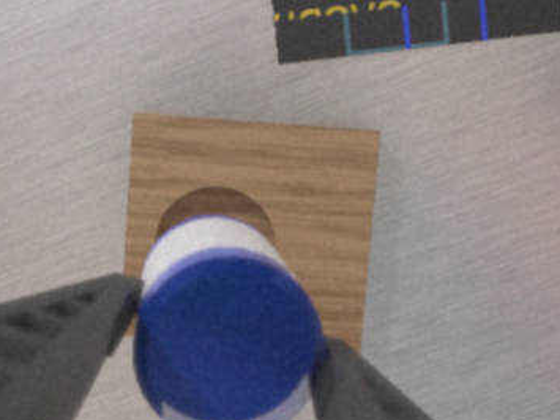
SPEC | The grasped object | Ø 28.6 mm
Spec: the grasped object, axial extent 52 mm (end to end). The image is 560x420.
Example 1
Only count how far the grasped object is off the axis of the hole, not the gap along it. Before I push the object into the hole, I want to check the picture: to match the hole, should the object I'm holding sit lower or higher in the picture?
lower

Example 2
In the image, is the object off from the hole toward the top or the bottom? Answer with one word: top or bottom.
top

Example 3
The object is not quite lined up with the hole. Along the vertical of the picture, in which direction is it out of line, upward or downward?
Upward

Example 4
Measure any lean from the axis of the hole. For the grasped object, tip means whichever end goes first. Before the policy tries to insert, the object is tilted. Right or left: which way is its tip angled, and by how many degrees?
Left, 5 degrees

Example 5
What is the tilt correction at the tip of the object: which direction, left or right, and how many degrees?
Right, 5°

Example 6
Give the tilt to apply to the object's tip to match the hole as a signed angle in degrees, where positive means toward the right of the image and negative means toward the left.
+5°

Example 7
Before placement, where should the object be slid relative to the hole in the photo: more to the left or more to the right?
It should be slid more to the left.
